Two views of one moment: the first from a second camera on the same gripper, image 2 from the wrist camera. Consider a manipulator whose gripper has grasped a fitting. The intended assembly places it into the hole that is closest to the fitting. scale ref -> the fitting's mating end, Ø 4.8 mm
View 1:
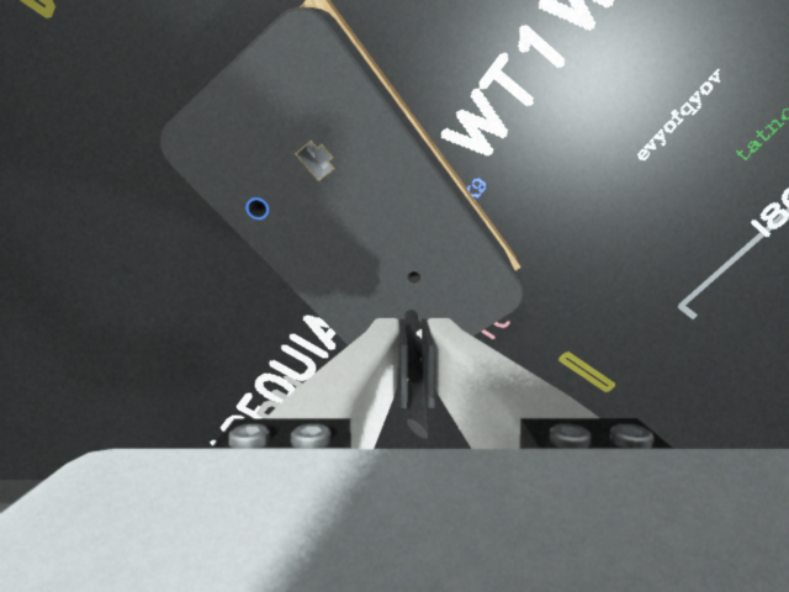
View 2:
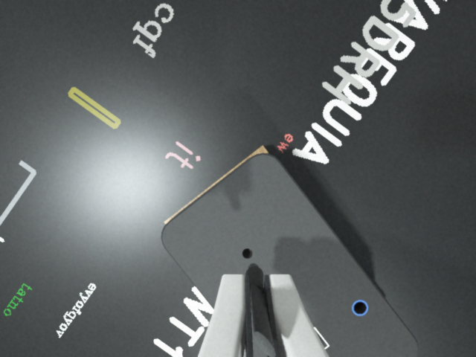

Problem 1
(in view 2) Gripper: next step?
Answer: Move the fitting 1.9 mm left and 1.1 mm to the far side. Then slide it straight in.
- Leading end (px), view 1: [411, 315]
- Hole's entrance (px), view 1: [413, 277]
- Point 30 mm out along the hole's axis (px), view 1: [416, 315]
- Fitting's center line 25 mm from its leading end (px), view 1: [413, 355]
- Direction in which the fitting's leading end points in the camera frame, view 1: [0.00, -0.48, 0.88]
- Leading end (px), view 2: [253, 268]
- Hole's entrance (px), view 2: [247, 253]
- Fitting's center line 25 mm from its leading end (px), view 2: [256, 291]
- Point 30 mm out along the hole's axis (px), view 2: [249, 273]
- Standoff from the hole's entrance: 27.4 mm
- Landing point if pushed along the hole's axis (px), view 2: [250, 251]
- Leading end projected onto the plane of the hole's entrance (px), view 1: [409, 280]
